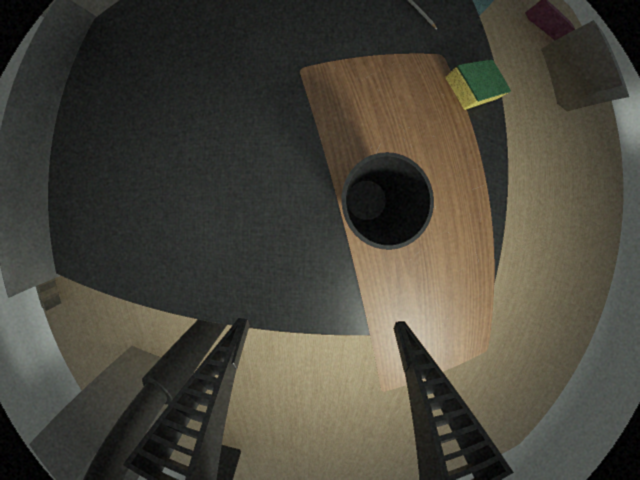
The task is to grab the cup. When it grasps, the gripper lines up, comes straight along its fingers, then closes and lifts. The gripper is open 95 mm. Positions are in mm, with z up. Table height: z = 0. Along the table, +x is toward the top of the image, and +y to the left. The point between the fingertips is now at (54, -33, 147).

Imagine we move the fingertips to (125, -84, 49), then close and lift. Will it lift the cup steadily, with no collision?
Yes.

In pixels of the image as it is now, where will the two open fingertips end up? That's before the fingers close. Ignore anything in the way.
(326, 205) and (417, 208)
